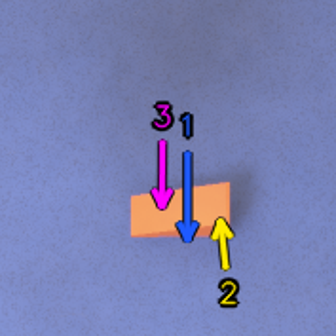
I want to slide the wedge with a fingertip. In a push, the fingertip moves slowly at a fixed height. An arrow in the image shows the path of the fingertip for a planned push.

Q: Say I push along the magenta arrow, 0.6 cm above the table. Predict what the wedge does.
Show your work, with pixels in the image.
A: The push goes from [162, 142] to [162, 206].
In the image, it goes mostly down.
The center of mass is at [193, 212].
The push's line passes left of the center of mass.
Pushing down, left of the center of mass, turns it counterclockwise.
Answer: It slides, and turns counterclockwise by about 35° (seen from above).
